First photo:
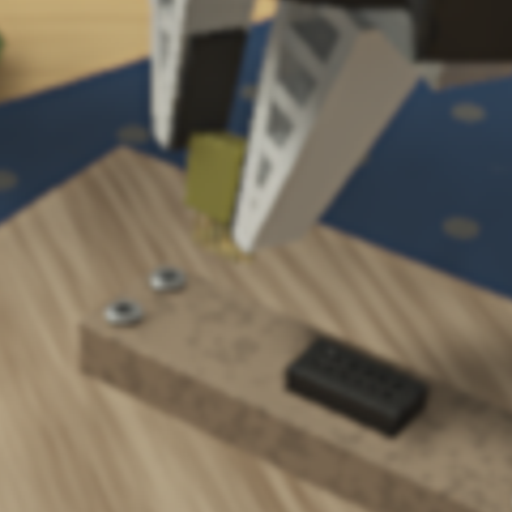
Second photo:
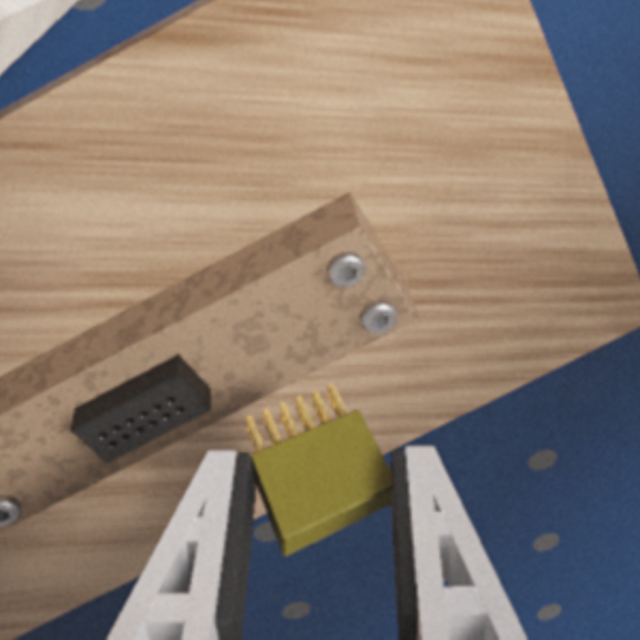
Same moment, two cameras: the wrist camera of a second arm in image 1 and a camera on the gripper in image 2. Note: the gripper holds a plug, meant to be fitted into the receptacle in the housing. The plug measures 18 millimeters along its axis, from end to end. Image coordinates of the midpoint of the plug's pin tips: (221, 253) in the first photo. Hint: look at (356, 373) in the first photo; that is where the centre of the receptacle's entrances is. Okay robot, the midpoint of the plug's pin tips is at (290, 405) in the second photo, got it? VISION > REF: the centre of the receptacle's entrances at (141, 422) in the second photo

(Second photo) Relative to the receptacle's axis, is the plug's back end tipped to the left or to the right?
Right
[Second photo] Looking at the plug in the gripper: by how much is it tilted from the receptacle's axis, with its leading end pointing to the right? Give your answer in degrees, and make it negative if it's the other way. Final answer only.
-17
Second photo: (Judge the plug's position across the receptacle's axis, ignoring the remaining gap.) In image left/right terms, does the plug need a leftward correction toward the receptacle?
Yes
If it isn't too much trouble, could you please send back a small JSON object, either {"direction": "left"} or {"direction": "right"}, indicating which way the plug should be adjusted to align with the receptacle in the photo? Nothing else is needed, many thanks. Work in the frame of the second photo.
{"direction": "left"}
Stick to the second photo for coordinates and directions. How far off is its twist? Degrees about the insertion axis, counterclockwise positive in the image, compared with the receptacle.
-27
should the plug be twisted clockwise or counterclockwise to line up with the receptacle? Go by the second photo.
counterclockwise
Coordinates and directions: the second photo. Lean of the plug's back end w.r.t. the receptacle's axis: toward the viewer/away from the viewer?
Away
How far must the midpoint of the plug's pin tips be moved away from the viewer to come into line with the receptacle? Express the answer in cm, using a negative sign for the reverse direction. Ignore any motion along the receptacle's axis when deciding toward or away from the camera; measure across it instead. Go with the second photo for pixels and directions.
1.3
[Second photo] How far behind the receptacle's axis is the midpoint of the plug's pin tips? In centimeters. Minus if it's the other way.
-1.3
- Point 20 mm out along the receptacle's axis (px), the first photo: (368, 265)
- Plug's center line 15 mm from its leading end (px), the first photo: (232, 158)
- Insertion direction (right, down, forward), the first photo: [-0.01, 0.79, 0.62]
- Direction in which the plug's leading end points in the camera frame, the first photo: [-0.10, 0.95, 0.29]
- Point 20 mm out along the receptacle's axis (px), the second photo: (130, 538)
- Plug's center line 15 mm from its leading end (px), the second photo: (332, 501)
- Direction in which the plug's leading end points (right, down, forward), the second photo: [-0.44, -0.62, 0.65]
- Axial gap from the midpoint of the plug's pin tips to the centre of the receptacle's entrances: 1.1 cm
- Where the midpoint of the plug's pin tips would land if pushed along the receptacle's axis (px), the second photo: (283, 351)
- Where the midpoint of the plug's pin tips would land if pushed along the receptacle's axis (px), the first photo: (219, 310)
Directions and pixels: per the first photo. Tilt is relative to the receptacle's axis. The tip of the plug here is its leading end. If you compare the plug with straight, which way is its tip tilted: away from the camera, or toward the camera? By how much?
Toward the camera, 21 degrees
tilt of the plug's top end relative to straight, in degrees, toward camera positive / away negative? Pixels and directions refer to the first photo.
-21°
